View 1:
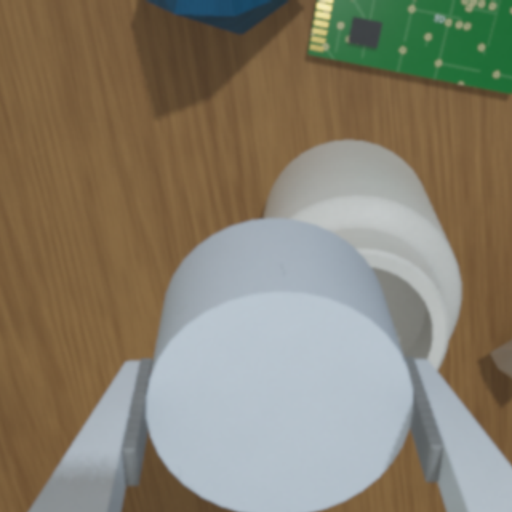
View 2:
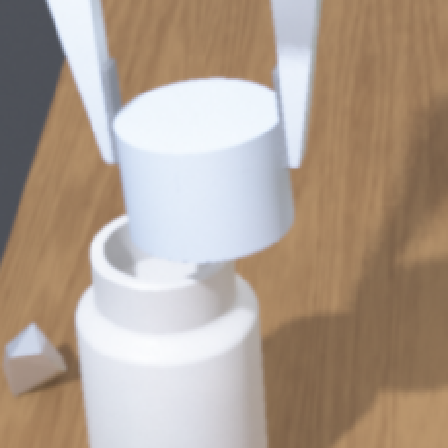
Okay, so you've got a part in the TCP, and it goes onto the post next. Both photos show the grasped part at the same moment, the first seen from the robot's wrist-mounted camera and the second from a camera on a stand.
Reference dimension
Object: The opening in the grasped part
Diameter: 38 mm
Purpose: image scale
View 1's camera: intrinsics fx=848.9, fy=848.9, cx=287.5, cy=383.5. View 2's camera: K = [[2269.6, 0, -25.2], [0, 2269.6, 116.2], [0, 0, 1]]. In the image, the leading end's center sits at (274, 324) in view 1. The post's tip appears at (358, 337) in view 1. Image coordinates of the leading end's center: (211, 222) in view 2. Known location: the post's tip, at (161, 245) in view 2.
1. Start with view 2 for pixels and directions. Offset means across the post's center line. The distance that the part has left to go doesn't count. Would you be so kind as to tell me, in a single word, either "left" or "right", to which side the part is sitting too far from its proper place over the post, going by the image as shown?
right

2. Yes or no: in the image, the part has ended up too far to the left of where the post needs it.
No

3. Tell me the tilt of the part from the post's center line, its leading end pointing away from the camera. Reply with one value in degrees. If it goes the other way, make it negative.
-6

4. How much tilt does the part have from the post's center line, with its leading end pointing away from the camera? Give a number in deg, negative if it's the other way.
-6

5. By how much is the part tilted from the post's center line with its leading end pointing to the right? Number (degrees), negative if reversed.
3

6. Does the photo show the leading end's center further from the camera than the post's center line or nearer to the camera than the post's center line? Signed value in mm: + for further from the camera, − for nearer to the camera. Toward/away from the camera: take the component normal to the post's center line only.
-13

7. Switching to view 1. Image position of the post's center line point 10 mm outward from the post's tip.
(360, 357)

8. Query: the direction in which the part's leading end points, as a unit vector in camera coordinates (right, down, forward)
[-0.04, -0.52, 0.85]

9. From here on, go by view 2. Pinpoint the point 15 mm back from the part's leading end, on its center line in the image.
(204, 169)

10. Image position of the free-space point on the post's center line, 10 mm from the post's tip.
(158, 213)

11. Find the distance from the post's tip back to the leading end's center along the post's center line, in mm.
15 mm

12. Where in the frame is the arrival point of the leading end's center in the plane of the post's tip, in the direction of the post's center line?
(215, 271)

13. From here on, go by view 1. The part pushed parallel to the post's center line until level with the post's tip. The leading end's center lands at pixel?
(278, 295)

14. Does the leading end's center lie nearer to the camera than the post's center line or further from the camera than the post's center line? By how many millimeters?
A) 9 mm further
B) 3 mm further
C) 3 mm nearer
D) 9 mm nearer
D
